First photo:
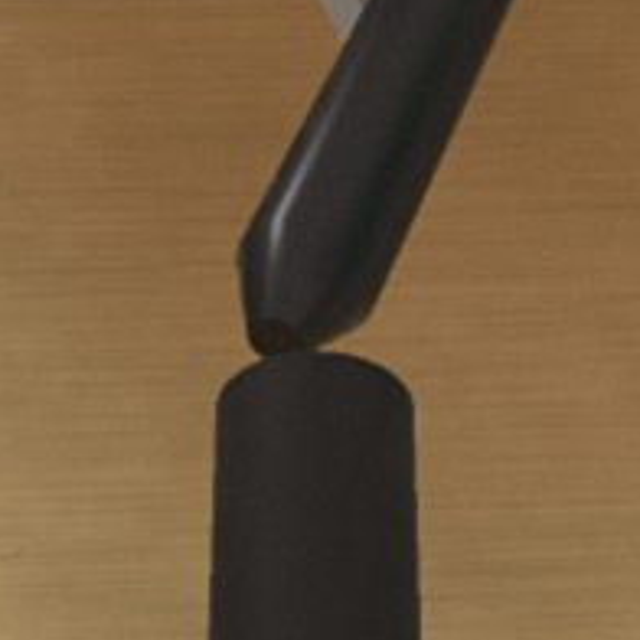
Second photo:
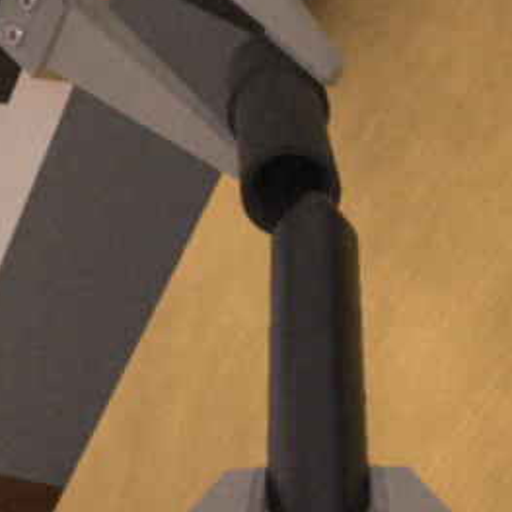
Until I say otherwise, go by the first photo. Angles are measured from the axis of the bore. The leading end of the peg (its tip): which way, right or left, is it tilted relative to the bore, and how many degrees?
Left, 19°
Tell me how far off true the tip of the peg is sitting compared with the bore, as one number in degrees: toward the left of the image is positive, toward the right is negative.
19°
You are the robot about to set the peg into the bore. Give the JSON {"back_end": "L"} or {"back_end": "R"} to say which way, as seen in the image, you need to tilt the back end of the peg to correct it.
{"back_end": "L"}
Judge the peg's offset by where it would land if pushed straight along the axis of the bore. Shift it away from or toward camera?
Toward
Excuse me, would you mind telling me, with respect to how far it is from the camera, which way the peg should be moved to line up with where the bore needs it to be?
Nearer the camera
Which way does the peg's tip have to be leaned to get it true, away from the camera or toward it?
Away
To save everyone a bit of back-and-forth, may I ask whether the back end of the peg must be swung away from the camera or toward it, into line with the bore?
Toward
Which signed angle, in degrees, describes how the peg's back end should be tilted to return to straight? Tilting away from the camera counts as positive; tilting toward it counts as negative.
-6°
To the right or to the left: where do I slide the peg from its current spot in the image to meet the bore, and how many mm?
To the right, 3 mm
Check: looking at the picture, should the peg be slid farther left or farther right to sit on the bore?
Farther right
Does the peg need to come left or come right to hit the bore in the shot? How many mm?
Right, 3 mm
